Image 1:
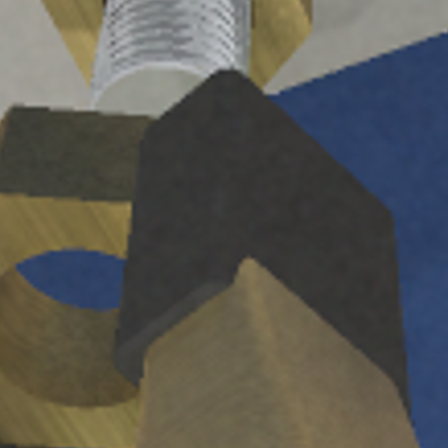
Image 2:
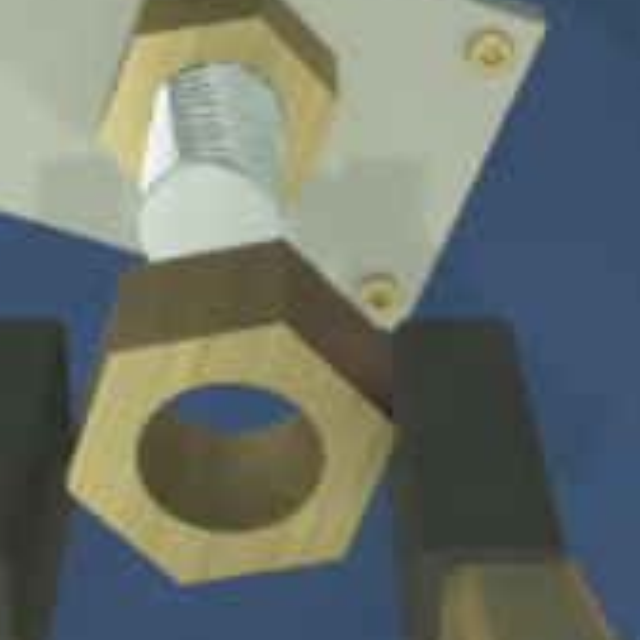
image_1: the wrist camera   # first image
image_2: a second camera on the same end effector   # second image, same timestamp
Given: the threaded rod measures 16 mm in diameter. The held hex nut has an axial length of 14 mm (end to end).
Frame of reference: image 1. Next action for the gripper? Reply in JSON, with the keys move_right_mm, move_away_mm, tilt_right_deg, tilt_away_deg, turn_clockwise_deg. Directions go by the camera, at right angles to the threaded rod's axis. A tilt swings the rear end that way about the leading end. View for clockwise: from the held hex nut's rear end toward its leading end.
{"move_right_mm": 5.0, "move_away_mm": -0.3, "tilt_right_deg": 0, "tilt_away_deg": 0, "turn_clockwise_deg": 0}
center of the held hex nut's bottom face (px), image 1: (96, 235)
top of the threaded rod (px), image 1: (164, 132)
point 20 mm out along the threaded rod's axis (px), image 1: (151, 253)
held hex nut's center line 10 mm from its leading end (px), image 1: (85, 304)
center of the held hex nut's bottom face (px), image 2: (235, 362)
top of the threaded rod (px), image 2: (208, 229)
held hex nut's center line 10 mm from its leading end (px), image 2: (231, 432)
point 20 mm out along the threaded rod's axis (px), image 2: (198, 343)
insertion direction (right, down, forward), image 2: [0.00, -0.38, 0.92]
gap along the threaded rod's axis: 18 mm
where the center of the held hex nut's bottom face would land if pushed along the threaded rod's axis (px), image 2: (240, 259)
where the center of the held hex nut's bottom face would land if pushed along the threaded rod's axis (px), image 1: (113, 128)
